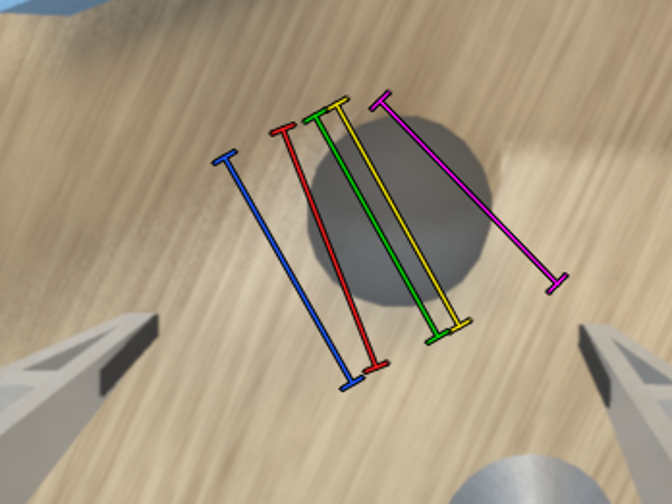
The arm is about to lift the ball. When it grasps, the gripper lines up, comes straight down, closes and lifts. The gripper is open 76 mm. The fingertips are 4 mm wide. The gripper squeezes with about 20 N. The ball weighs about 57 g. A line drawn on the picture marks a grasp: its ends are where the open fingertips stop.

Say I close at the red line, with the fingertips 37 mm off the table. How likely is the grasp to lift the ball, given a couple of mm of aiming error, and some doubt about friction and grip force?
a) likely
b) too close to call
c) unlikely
c
